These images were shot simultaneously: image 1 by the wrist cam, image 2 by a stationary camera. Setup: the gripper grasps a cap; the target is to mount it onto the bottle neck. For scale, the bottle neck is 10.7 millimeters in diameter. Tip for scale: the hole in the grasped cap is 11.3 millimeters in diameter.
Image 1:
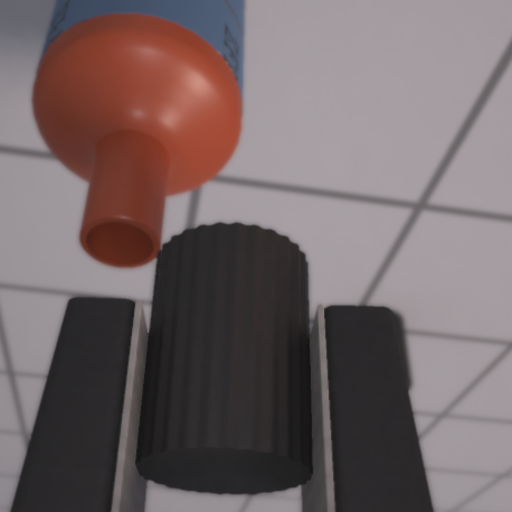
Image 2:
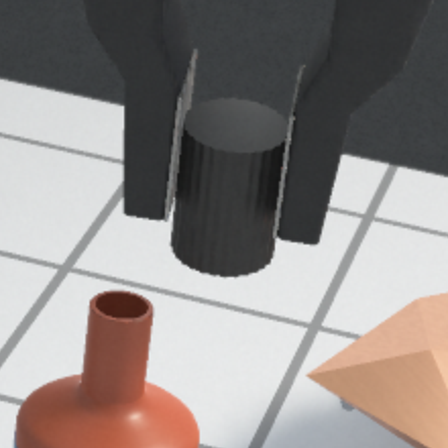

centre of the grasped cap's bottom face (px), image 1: [232, 267]
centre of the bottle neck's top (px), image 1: [119, 244]
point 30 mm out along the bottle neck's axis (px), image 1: [87, 463]
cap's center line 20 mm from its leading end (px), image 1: [224, 438]
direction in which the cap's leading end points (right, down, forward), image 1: [0.04, -0.88, 0.46]
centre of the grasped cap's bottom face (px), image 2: [222, 248]
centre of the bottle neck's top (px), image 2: [121, 305]
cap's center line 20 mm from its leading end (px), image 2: [234, 144]
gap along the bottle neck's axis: 9 mm
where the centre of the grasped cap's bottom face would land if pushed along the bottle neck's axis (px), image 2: [215, 297]
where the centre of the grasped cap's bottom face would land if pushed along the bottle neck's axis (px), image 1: [233, 206]

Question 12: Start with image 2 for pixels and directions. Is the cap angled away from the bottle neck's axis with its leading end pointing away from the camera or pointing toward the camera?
away

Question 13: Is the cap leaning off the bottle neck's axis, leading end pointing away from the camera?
yes

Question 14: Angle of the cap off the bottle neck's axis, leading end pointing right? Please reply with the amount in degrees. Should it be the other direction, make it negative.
+1

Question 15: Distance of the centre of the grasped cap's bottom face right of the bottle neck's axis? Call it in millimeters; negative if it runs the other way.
+15

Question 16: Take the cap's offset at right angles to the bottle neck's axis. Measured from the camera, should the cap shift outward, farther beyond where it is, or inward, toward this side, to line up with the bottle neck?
Inward

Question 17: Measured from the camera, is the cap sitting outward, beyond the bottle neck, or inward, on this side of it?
Outward

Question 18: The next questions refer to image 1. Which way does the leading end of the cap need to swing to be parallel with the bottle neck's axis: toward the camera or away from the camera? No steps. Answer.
away
